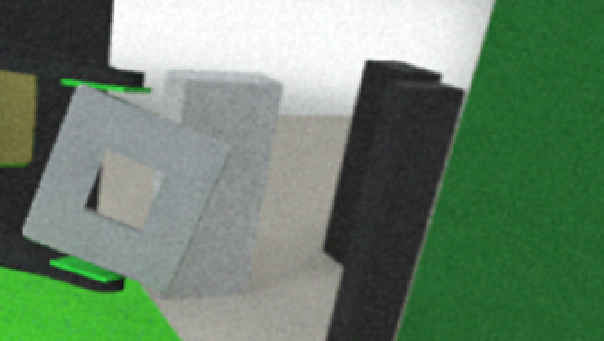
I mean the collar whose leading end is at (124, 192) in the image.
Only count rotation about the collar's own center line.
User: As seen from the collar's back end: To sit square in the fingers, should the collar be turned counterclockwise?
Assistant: No
